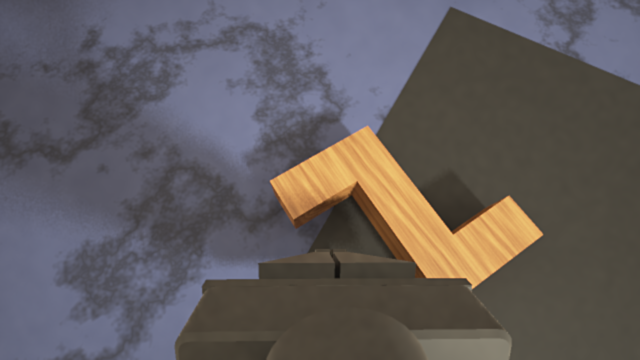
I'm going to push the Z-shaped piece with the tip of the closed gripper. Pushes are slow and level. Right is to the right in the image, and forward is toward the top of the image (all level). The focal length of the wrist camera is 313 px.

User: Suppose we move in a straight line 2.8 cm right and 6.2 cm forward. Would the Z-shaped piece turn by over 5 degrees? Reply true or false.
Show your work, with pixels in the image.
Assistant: The push goes from (330, 256) to (375, 151).
In the image, it goes mostly up.
The center of mass is at (397, 213).
The push's line passes left of the center of mass.
Pushing up, left of the center of mass, turns it clockwise.
Answer: true

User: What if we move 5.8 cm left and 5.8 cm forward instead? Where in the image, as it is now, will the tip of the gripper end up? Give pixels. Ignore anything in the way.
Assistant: (231, 156)
